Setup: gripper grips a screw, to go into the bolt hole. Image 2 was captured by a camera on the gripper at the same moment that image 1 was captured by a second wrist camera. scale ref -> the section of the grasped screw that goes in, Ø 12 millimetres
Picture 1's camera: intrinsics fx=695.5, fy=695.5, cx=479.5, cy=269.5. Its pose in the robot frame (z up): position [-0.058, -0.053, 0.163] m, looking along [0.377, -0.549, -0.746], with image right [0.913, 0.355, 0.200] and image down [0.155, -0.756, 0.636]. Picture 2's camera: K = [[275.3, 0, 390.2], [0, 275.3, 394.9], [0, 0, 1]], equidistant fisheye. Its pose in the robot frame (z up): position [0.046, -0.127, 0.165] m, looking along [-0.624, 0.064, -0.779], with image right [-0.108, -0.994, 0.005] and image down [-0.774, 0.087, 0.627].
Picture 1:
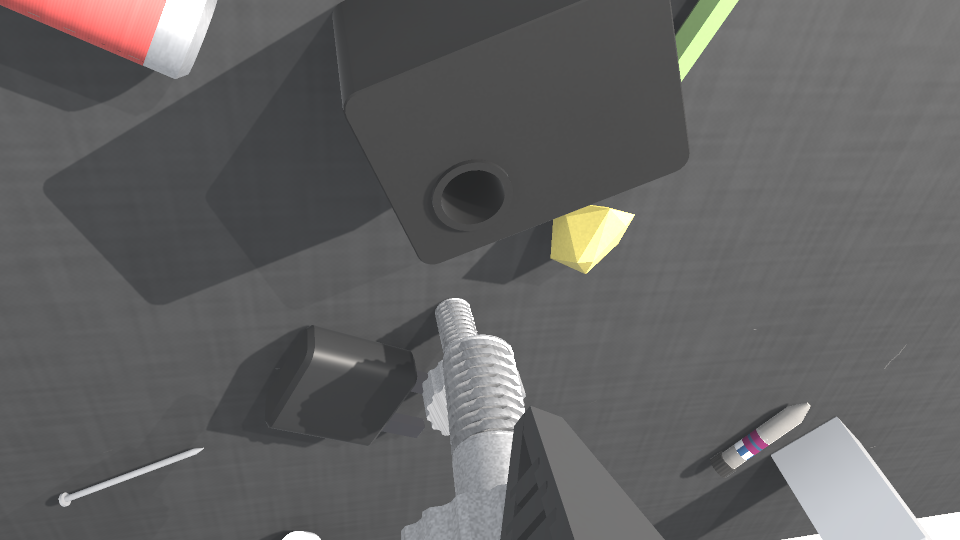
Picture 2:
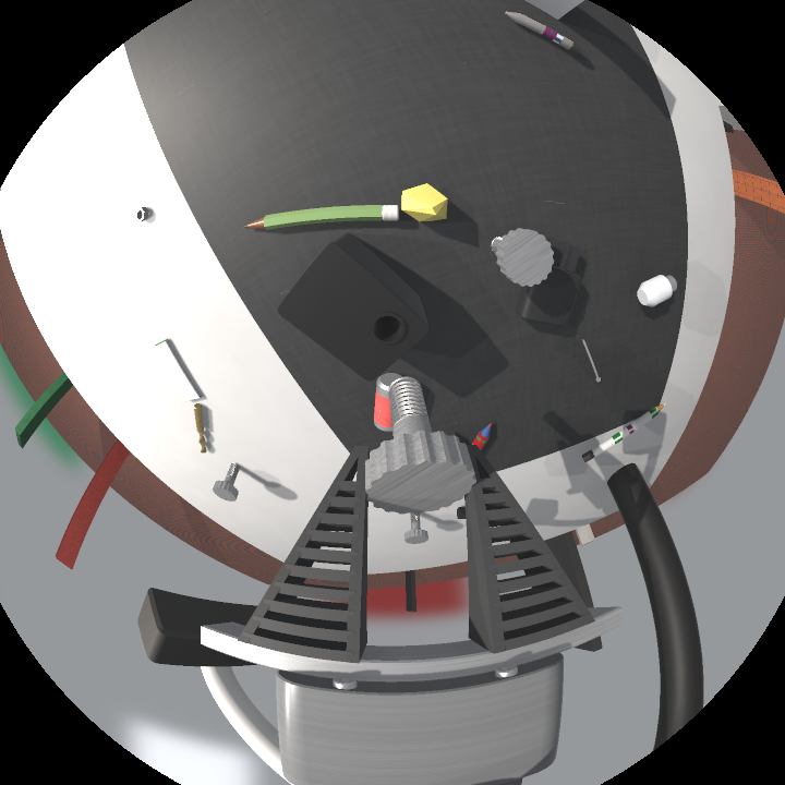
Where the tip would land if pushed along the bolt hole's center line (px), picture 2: [400, 337]

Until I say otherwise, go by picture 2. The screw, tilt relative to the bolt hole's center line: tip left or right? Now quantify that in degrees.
Left, 4°

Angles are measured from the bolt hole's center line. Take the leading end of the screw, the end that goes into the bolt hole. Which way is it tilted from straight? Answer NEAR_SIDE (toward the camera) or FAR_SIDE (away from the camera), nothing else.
NEAR_SIDE

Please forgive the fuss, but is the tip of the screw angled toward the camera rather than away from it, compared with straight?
Yes
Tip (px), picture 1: [477, 357]
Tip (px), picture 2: [404, 389]
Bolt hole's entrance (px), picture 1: [473, 198]
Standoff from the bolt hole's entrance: 39.8 mm
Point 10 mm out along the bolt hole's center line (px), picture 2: [387, 338]
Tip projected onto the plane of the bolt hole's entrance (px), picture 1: [439, 216]
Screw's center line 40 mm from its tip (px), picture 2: [421, 490]

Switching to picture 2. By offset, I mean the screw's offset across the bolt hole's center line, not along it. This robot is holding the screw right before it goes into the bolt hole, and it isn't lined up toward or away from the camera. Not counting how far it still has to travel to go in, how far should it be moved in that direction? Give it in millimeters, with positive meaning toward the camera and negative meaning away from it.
+4.9 mm
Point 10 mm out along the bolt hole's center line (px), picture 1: [483, 226]
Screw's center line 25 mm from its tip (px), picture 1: [498, 496]
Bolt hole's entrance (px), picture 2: [387, 329]
